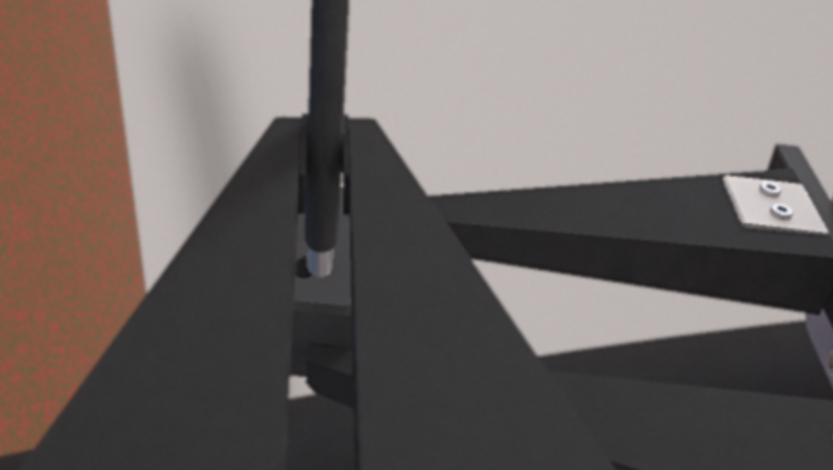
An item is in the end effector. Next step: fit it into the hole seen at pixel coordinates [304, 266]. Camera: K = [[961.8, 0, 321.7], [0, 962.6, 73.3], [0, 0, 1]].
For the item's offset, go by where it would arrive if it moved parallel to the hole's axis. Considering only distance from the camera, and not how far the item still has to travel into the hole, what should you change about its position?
Move it farther from the camera
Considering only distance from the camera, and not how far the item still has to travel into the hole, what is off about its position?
It is too close to the camera
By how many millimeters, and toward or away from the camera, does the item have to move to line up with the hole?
16.0 mm away from the camera.
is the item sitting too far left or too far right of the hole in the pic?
too far right
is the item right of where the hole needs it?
yes
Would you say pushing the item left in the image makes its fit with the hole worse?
No
